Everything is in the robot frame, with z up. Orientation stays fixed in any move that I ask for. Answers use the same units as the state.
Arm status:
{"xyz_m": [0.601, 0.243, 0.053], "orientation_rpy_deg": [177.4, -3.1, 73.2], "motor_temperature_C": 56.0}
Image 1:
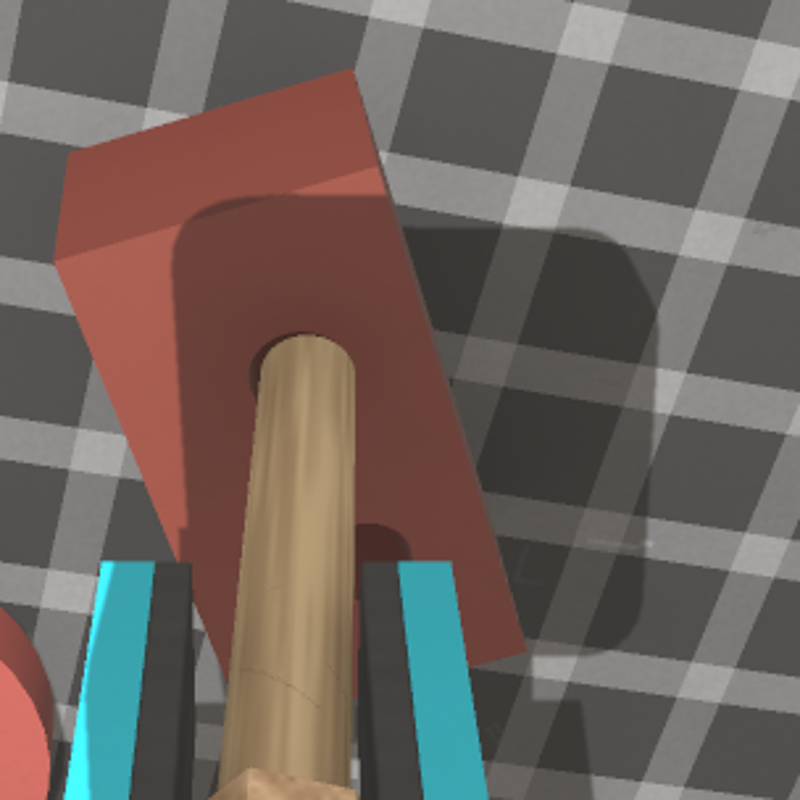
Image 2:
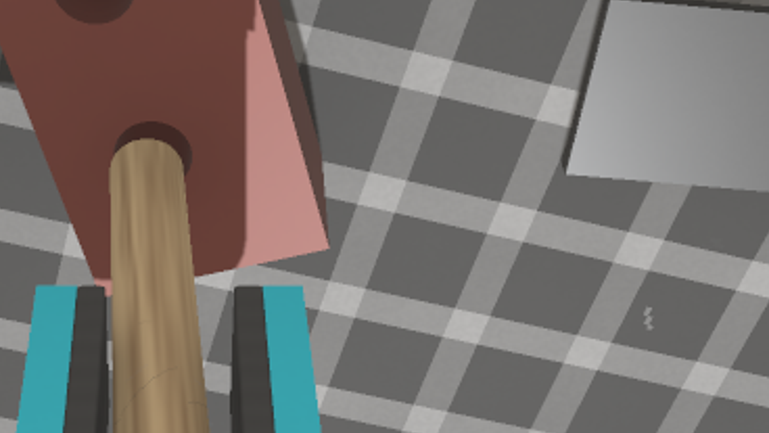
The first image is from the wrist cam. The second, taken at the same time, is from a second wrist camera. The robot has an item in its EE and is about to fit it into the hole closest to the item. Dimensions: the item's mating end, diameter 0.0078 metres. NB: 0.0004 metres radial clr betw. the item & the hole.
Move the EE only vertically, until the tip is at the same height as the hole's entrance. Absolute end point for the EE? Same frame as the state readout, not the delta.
[0.601, 0.243, 0.051]
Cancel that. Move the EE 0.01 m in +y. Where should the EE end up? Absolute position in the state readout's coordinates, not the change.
[0.601, 0.253, 0.053]
